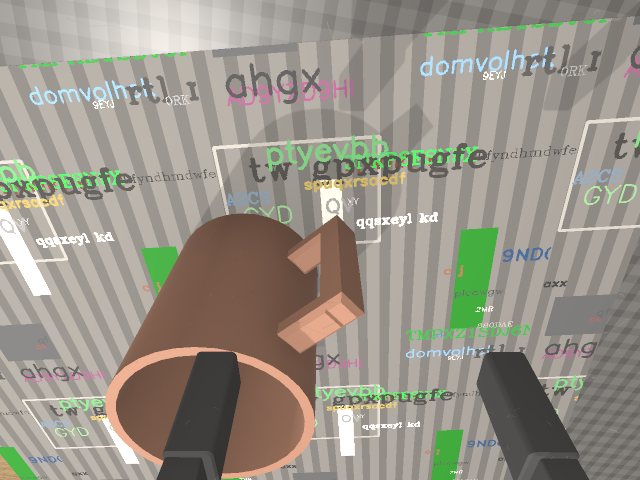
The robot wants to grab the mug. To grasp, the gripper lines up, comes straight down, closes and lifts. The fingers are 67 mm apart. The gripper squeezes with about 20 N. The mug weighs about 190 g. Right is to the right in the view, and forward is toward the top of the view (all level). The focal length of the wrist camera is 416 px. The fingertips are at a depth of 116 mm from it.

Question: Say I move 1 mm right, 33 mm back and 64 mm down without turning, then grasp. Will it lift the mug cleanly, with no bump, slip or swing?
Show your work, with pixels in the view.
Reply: Open fingertips: (272, 307) and (421, 307)
Their height above the table: 31 mm
Way in: clear.
The fingers overlap it by 55 mm from their tips.
Width at the pads: 4 mm
Once gripped, the pads press on it head-on.
Weight: about 190 g
Center of mass: (246, 316), 29 mm horizontally from the middle of where it's gripped
The pads can hold that.
Answer: Yes.

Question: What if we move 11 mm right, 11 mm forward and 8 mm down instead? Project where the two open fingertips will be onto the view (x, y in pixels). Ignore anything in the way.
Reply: (278, 319) and (517, 320)

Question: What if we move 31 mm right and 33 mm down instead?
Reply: (343, 294) and (537, 294)
